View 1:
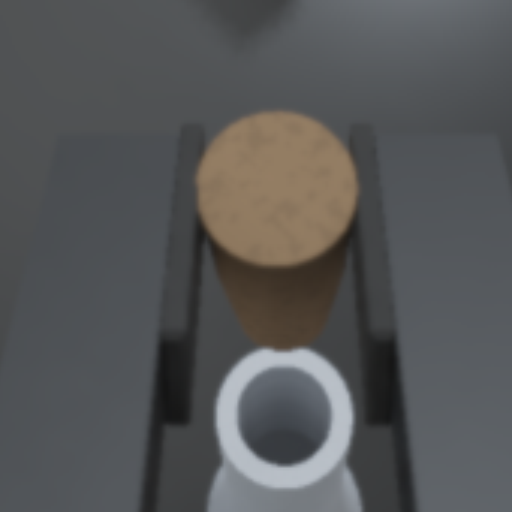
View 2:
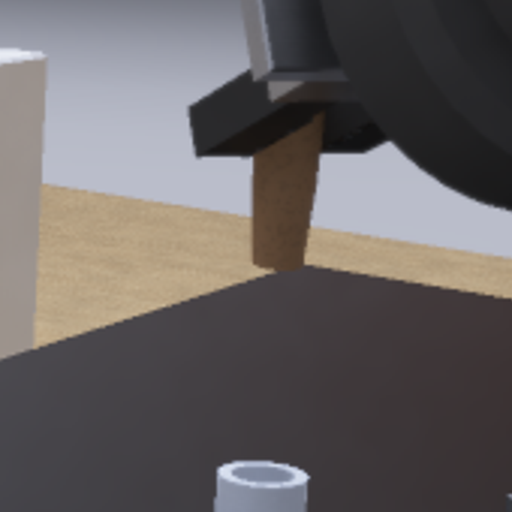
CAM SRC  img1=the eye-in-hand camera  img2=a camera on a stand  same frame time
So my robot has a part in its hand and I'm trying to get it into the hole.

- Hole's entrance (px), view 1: (284, 414)
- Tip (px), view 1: (283, 303)
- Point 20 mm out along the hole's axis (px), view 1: (284, 367)
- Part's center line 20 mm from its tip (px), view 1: (279, 237)
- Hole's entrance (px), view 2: (263, 474)
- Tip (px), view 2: (277, 264)
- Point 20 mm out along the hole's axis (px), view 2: (270, 374)
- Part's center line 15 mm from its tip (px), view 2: (284, 187)
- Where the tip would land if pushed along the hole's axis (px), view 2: (262, 474)
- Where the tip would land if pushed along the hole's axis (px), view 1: (283, 414)
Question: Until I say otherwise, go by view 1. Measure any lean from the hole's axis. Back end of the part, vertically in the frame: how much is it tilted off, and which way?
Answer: 3°, down
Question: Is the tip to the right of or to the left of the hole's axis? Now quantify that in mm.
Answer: 0.1 mm left
